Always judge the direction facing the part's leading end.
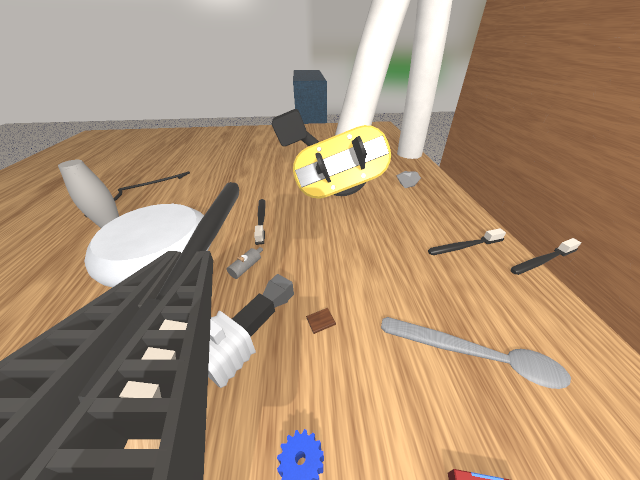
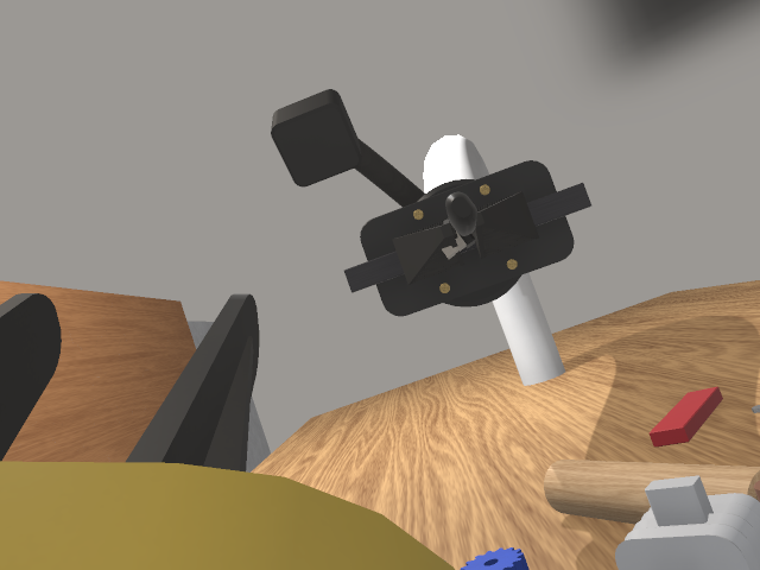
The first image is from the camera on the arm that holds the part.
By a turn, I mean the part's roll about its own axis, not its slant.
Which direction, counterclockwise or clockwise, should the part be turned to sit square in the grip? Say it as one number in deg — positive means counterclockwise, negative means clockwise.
-17
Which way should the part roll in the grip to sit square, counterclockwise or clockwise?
Clockwise
